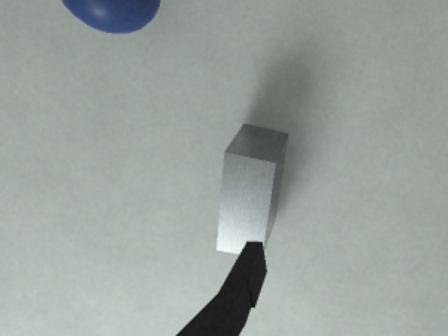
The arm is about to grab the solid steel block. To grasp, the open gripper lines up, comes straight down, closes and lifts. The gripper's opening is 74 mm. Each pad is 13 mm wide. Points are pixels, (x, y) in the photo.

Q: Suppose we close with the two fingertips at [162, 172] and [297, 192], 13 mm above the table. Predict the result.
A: It's held firmly, and lifts cleanly.
